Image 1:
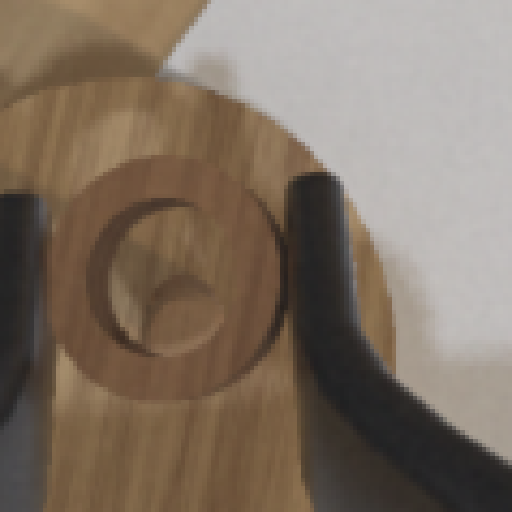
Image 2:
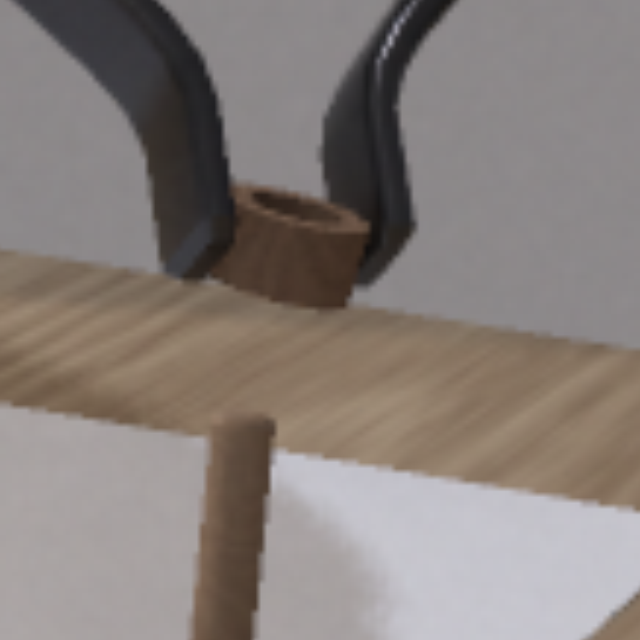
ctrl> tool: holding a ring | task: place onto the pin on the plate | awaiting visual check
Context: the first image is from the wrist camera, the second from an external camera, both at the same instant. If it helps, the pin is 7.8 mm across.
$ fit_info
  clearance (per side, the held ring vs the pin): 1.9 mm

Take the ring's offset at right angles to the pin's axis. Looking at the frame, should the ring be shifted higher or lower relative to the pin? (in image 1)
Lower
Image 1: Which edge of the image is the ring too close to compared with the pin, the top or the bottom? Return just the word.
top
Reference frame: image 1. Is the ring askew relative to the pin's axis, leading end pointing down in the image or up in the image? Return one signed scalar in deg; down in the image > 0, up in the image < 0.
4
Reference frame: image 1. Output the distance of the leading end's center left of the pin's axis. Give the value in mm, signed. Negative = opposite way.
0.4
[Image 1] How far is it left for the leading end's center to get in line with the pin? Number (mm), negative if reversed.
-0.4
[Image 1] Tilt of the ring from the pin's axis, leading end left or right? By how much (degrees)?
Right, 9°
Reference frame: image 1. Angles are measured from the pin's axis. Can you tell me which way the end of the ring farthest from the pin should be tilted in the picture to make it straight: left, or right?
Right
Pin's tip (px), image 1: (184,336)
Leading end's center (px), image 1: (180,281)
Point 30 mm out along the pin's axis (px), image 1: (184,361)
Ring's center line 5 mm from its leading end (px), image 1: (170,279)
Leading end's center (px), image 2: (274,285)
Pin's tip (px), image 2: (244,416)
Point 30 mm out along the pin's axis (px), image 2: (268,172)
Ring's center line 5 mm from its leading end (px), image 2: (286,246)
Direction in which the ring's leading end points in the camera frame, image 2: [-0.24, 0.92, 0.30]
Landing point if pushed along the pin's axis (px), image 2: (260,426)
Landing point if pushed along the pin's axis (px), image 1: (180,274)
